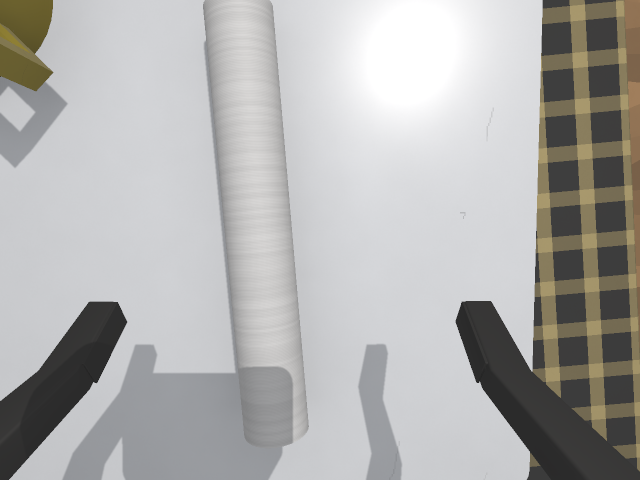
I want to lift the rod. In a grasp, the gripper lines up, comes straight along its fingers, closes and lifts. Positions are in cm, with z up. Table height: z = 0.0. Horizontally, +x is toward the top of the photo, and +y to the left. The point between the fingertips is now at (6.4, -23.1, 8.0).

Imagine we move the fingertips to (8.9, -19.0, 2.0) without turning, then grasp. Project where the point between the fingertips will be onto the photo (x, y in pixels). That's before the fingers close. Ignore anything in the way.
(213, 227)

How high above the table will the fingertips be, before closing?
2.0 cm

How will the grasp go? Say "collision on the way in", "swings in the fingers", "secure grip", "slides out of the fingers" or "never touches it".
secure grip

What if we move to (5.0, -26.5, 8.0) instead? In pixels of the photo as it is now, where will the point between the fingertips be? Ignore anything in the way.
(396, 357)

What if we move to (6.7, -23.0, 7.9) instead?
(289, 301)
